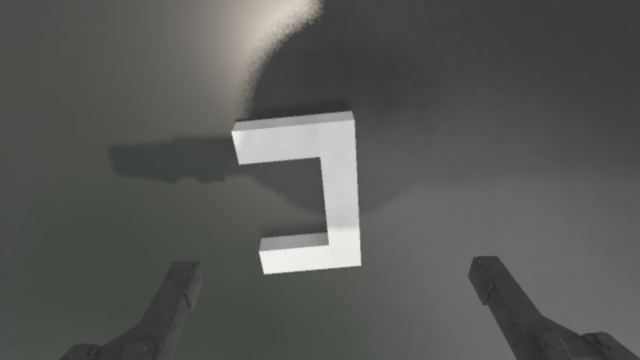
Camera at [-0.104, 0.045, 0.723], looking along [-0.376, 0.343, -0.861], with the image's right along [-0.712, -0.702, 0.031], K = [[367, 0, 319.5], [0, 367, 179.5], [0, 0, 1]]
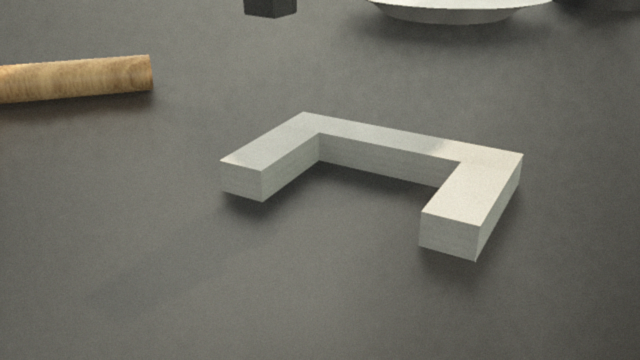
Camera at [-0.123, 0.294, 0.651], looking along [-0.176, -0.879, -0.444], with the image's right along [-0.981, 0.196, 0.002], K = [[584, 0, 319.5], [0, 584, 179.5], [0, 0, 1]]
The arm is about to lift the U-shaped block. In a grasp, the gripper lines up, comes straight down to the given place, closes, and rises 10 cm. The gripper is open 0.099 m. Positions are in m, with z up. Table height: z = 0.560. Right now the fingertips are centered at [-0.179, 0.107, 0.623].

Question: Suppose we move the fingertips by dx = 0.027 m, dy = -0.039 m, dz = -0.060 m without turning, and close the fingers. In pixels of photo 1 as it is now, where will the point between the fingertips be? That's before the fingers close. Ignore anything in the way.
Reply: [348, 94]

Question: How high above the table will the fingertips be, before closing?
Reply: 0.004 m

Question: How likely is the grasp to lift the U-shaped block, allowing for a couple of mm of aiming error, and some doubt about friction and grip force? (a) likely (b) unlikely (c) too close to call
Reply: b

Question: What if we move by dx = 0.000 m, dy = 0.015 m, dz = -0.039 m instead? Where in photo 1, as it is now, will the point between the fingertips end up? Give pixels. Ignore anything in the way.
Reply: [309, 225]

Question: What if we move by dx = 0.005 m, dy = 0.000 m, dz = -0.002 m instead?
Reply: [326, 256]

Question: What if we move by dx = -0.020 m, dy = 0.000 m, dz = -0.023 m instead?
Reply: [364, 253]

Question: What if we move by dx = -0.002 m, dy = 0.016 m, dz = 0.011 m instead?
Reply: [310, 317]

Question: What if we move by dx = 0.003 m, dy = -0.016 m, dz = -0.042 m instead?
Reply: [351, 179]

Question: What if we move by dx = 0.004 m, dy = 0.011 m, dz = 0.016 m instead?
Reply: [309, 314]

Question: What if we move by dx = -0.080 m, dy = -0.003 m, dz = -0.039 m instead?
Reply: [438, 288]
